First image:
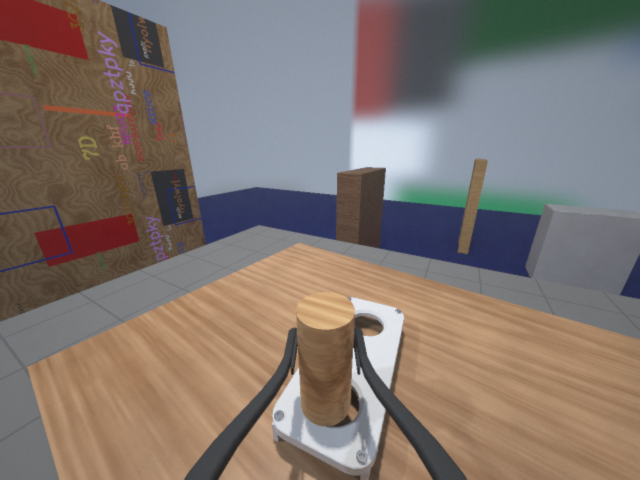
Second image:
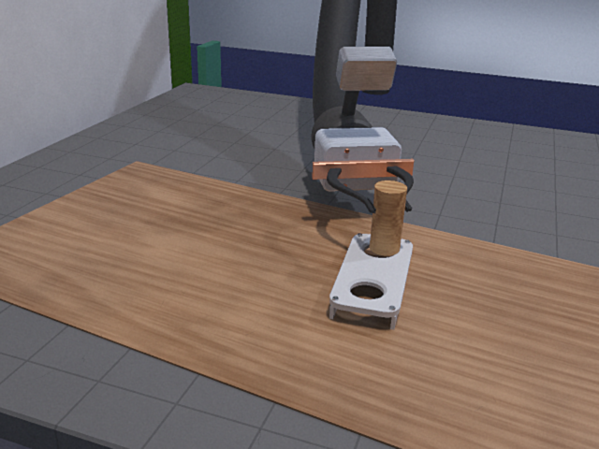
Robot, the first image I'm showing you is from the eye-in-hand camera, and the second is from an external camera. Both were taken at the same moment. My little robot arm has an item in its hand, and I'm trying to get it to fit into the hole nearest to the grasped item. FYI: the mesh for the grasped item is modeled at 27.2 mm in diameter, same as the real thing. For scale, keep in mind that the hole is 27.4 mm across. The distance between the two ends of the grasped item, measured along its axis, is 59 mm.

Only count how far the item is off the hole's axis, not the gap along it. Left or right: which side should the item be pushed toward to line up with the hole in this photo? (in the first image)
right

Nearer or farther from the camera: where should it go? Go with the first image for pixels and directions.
farther

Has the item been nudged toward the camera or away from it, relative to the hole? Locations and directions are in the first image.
Toward it
